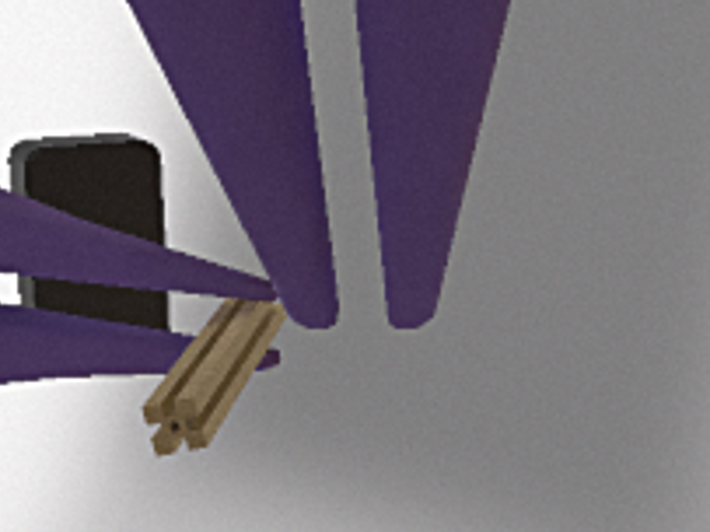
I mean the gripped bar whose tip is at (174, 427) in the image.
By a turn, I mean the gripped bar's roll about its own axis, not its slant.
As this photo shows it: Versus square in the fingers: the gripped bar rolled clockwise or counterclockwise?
Counterclockwise
